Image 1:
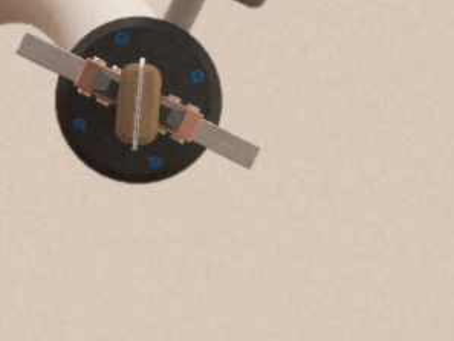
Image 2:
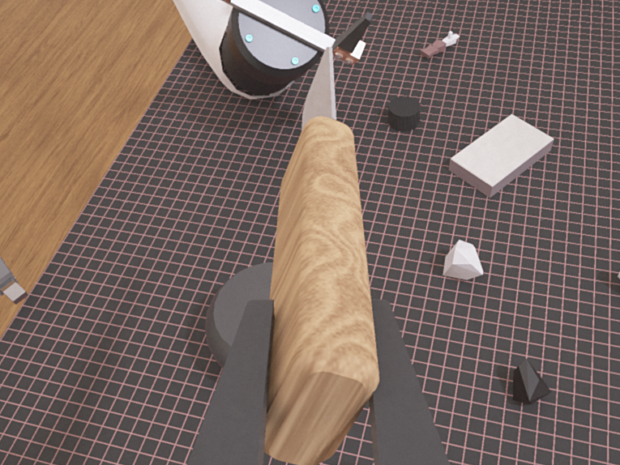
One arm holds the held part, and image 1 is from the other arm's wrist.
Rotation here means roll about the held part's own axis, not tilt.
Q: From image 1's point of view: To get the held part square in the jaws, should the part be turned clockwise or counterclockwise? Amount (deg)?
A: clockwise, 21 degrees

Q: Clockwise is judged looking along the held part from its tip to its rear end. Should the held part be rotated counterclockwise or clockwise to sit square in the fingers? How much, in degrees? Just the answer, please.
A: clockwise, 21 degrees
